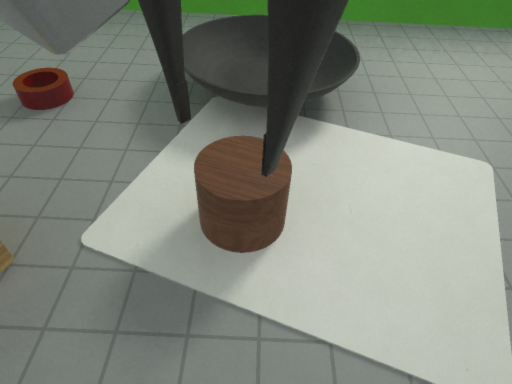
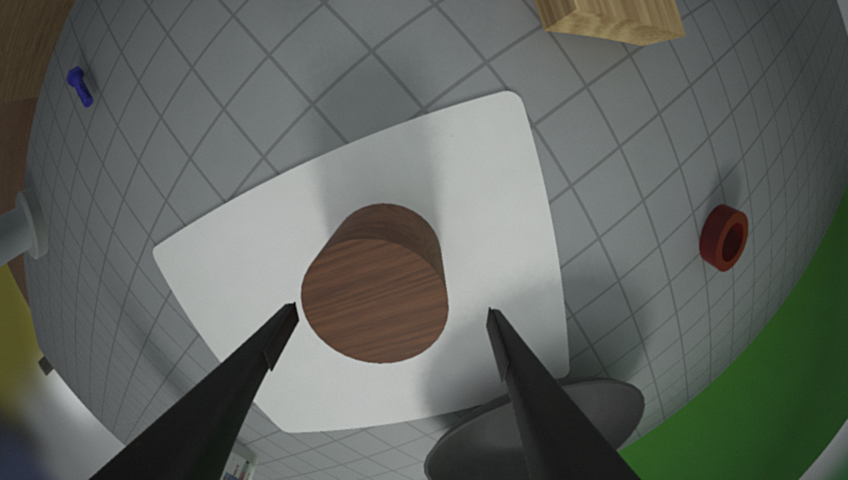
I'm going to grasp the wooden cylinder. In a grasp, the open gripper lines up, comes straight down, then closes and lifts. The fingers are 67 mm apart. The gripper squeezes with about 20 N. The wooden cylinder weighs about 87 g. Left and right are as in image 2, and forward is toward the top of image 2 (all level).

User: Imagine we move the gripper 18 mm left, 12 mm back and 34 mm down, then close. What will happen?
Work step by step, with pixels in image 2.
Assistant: Open fingertips: (292, 290) and (431, 295)
Their height above the table: 32 mm
Way in: a finger hits the wooden cylinder at (432, 326).
Answer: A finger hits the wooden cylinder on the way in.
